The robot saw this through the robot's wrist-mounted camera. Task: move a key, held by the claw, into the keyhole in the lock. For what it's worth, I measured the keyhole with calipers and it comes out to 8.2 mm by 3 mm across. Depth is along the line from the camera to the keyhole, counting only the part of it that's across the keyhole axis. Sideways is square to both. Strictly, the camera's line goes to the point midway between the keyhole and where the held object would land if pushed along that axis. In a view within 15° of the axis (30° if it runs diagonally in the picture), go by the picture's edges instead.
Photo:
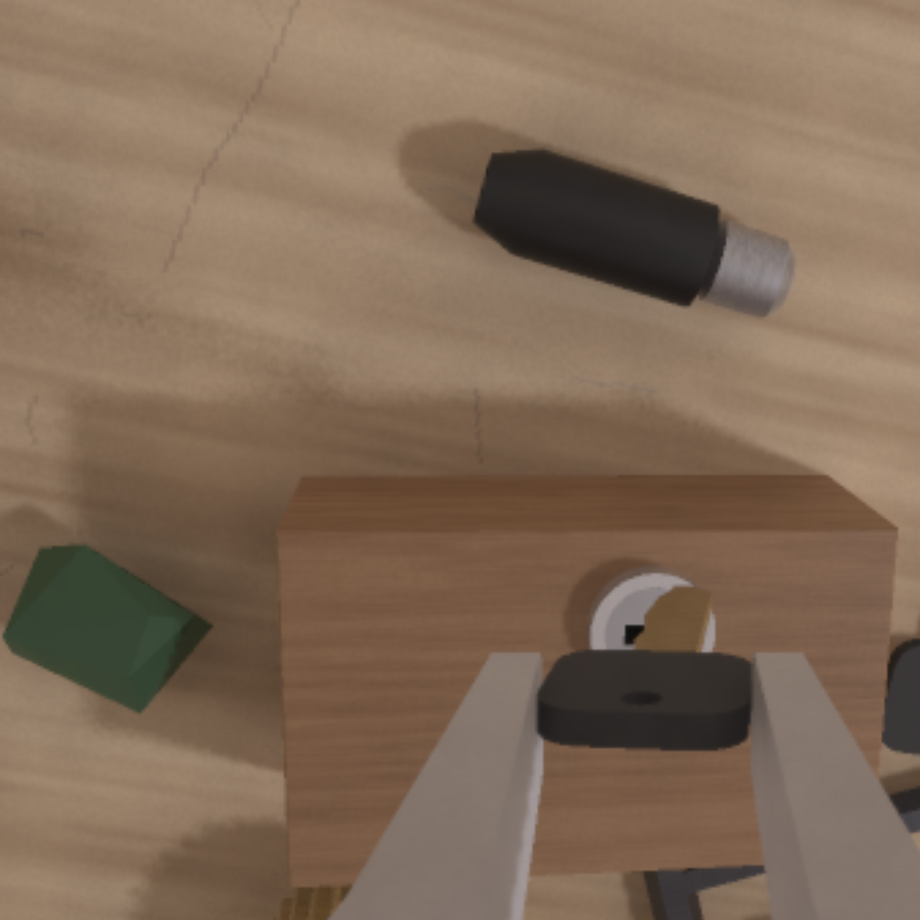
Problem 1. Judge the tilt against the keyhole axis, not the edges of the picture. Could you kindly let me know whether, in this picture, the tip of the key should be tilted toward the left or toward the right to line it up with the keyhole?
The tip should be tilted toward the left.
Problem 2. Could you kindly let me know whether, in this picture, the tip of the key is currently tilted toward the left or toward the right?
The tip is tilted toward the right.
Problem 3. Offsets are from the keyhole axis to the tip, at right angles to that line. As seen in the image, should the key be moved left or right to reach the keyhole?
Left
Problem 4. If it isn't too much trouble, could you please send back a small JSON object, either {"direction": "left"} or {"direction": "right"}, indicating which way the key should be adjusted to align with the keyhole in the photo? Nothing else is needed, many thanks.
{"direction": "left"}
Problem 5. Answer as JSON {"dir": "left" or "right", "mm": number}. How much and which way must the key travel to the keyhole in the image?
{"dir": "left", "mm": 6}
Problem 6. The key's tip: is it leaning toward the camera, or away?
away
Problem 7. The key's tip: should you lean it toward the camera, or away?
toward
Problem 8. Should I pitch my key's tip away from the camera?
No.
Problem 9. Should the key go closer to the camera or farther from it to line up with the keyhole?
Farther
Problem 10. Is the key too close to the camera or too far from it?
Too close
